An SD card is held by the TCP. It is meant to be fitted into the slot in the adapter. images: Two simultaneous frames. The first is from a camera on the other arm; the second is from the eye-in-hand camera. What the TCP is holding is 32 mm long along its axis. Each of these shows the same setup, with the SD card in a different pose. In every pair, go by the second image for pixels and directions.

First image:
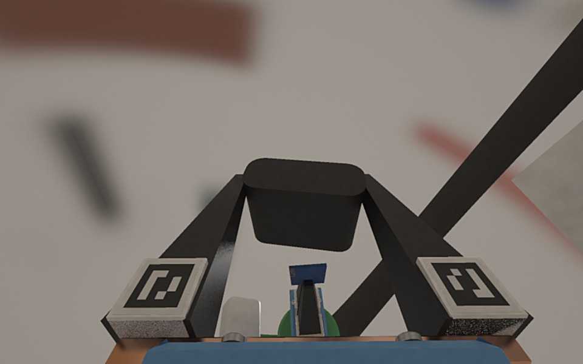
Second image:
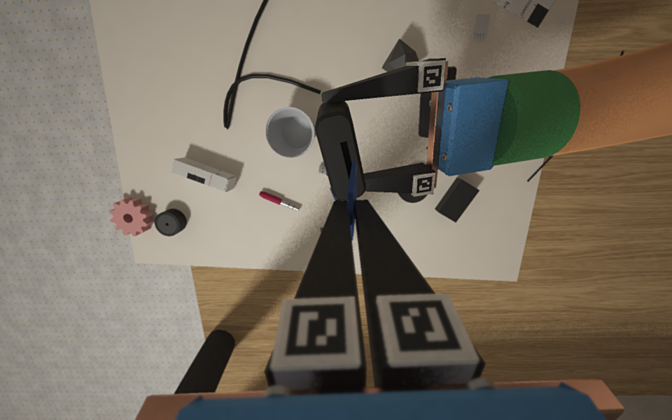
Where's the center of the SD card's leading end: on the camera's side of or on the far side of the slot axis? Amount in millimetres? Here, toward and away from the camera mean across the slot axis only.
far side, 1.2 mm

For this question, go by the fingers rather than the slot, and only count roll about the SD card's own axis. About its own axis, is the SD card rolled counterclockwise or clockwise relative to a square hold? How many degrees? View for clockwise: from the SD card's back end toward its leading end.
counterclockwise, 0.1 degrees

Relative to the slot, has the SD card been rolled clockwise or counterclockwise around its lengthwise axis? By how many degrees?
clockwise, 11.7 degrees

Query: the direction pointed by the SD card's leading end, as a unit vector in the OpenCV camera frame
[0.11, -0.52, 0.85]

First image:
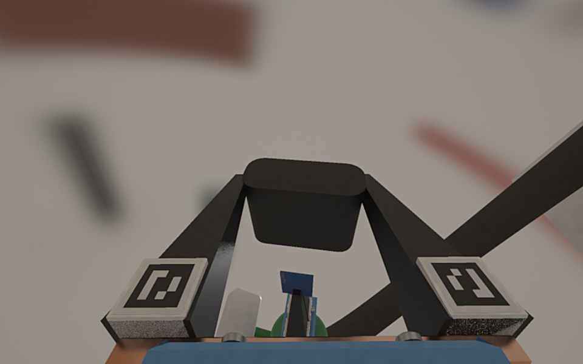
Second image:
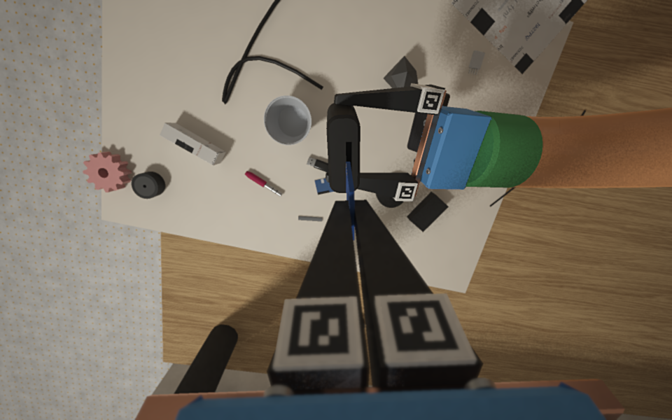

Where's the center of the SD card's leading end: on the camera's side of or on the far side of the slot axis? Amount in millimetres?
camera's side, 7.1 mm

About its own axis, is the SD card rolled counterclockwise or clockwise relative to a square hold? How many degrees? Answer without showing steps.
0.0 degrees

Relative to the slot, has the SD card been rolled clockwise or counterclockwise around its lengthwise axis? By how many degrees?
0.0 degrees

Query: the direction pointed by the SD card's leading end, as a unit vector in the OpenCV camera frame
[-0.02, -0.51, 0.86]
